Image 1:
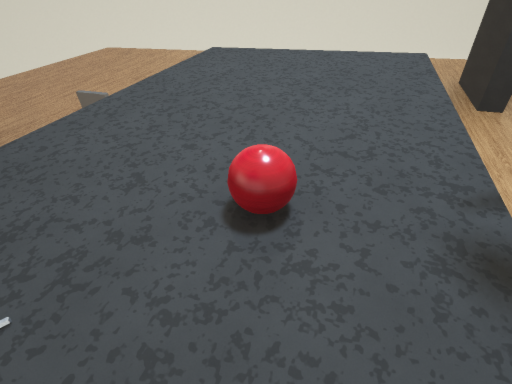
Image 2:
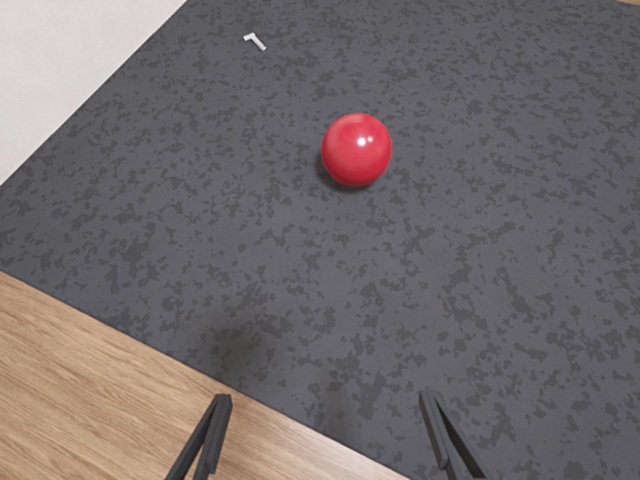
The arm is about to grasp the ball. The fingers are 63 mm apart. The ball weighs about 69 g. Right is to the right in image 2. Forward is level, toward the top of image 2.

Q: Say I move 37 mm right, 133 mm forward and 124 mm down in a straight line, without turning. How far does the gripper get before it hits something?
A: All the way
